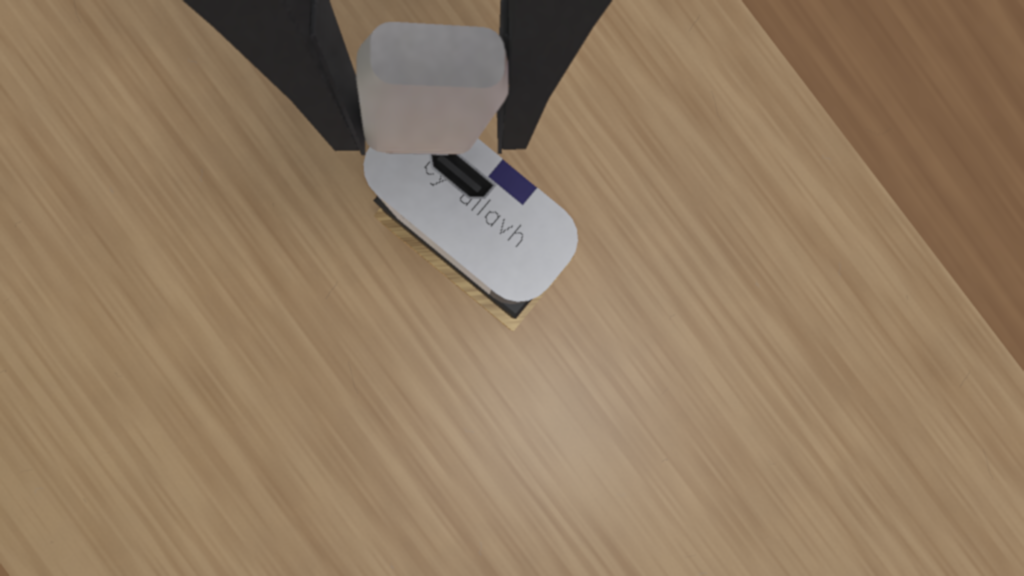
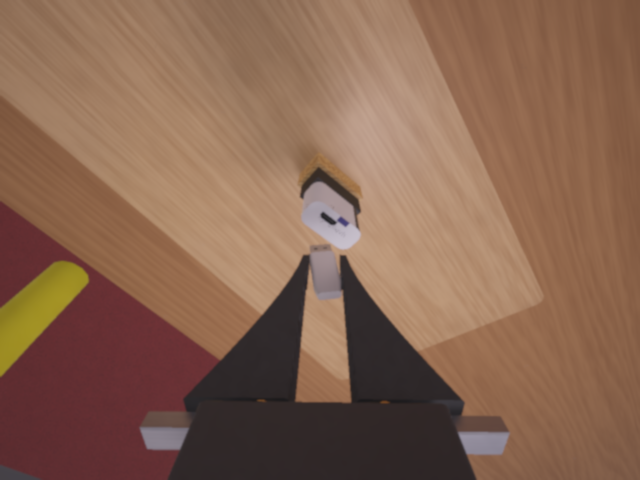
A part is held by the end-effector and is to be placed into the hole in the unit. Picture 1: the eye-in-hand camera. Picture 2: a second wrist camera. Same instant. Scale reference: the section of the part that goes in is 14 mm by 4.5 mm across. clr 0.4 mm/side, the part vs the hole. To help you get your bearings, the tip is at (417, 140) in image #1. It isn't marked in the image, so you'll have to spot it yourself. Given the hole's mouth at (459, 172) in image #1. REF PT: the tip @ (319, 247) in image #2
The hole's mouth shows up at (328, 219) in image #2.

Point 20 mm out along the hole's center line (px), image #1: (455, 148)
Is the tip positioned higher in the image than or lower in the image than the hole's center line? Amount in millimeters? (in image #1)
2 mm lower
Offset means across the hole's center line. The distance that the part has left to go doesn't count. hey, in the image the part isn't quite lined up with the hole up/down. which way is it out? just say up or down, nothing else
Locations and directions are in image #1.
down
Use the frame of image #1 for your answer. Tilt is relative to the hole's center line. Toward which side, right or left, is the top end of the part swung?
right
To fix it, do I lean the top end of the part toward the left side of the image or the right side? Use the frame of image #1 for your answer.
Left side
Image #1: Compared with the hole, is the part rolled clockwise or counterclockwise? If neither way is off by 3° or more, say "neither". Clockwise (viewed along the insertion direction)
Counterclockwise
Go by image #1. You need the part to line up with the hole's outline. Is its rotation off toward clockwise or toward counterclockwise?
It's off toward counterclockwise.
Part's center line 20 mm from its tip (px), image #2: (323, 267)
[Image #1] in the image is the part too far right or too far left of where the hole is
too far left
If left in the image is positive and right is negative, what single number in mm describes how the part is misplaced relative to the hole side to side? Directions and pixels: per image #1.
+6 mm
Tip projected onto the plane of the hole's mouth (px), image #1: (432, 181)
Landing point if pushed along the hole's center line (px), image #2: (320, 221)
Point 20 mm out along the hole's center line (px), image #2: (328, 233)
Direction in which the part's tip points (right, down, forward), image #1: [-0.19, -0.02, 0.98]
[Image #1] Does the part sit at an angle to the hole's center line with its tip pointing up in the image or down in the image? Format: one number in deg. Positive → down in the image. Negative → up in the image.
-4
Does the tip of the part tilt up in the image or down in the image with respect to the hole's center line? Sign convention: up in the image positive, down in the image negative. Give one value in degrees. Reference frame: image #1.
4
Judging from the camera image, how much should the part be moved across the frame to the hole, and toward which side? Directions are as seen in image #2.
6 mm toward the right
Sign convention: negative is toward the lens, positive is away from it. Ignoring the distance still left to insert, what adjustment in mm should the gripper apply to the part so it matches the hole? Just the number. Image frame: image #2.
-2
